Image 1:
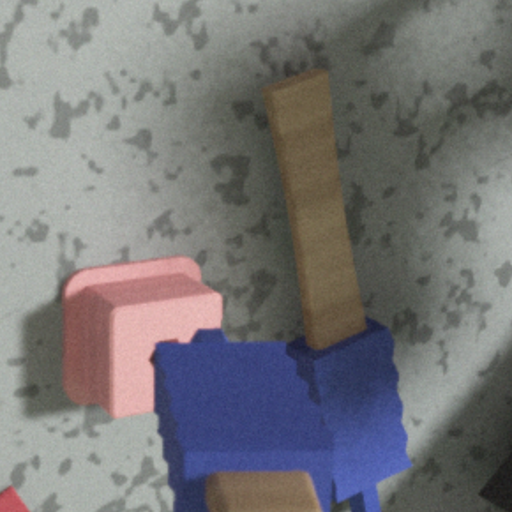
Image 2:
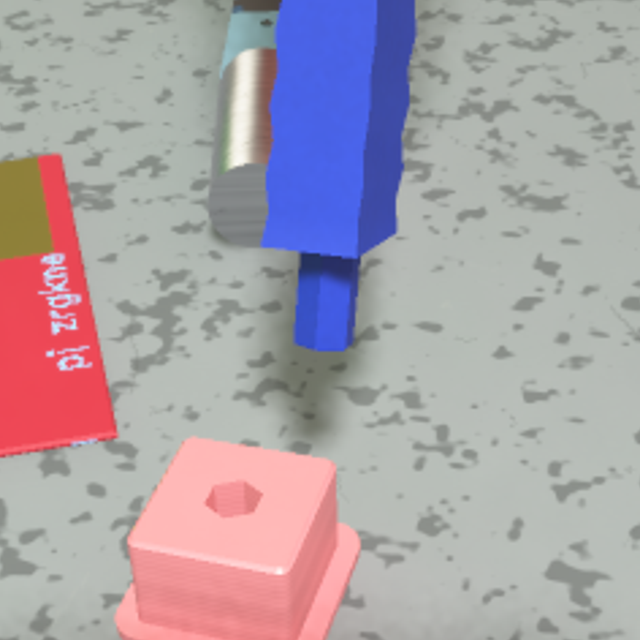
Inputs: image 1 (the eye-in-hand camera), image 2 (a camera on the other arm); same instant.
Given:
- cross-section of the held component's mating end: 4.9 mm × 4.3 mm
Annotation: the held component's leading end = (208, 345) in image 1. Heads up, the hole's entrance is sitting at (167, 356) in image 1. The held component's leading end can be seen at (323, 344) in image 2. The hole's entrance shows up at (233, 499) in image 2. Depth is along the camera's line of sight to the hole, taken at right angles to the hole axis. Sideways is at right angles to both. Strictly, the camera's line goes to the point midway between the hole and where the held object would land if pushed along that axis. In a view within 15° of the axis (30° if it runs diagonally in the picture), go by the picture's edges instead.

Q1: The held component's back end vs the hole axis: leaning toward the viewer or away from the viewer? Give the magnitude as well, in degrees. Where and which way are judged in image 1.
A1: 17.0 degrees toward
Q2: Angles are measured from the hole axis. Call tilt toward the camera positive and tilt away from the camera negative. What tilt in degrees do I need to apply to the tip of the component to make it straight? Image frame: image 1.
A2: +17.0°
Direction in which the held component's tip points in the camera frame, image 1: [-0.01, -0.33, 0.94]
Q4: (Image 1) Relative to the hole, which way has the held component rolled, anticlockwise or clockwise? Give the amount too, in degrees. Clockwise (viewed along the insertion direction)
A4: 0.0 degrees
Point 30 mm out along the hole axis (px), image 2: (208, 190)
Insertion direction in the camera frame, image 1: [-0.38, -0.30, 0.88]
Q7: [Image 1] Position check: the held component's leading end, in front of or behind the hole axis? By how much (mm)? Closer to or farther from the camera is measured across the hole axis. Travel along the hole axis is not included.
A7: 7.2 mm in front
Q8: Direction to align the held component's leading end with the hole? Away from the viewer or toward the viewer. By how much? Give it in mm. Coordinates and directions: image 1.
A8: 7.2 mm away
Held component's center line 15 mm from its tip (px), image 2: (338, 154)
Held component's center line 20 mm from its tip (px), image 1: (236, 426)
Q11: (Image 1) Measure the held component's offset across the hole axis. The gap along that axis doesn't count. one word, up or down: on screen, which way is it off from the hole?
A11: up
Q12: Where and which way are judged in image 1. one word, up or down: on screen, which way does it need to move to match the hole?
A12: down
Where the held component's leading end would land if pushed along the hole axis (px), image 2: (327, 490)
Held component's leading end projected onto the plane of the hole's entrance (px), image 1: (145, 302)
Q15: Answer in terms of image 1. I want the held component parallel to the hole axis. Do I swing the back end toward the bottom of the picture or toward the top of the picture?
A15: Up
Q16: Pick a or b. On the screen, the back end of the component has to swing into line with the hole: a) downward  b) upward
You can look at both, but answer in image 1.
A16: b
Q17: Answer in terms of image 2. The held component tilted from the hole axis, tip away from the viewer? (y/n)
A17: No
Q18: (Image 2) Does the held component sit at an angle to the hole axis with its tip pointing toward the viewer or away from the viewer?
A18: Toward
